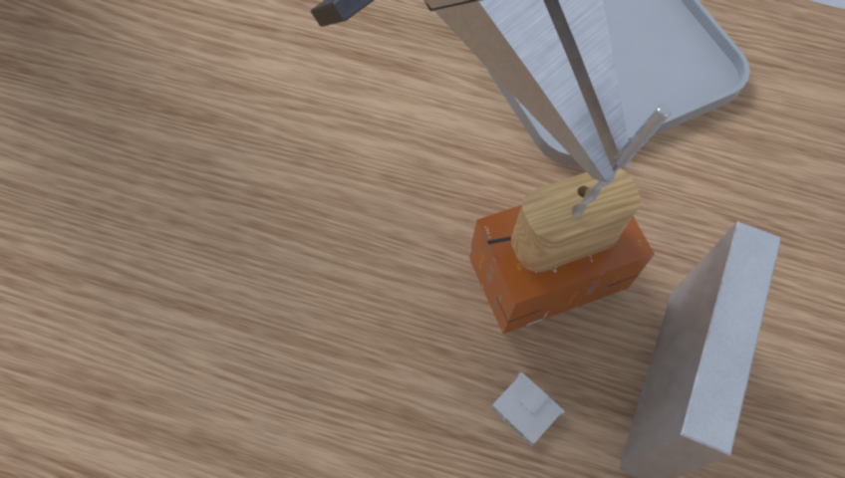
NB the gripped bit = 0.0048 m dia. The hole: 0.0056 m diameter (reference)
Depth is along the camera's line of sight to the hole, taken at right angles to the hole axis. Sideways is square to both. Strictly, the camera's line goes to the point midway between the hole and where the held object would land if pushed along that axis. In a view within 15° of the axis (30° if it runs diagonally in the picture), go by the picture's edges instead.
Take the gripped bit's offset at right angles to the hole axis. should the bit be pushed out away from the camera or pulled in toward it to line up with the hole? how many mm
pushed out away from the camera, 11.5 mm
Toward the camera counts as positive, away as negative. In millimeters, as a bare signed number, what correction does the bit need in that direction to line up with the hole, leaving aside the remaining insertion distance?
-11.5
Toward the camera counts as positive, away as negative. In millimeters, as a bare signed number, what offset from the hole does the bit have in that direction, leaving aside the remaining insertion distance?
11.5
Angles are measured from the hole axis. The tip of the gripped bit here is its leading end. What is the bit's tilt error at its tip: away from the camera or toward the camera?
The tip is off by 8.5° toward the camera.
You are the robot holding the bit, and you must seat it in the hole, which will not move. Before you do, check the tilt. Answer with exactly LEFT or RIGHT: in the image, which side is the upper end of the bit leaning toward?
RIGHT
